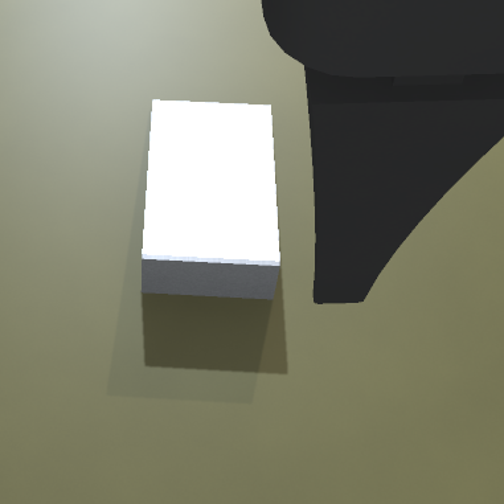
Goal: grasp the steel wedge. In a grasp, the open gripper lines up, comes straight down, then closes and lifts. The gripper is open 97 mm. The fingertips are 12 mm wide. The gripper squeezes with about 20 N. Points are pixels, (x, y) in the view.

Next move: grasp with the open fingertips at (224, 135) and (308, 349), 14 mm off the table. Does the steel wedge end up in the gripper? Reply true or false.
false
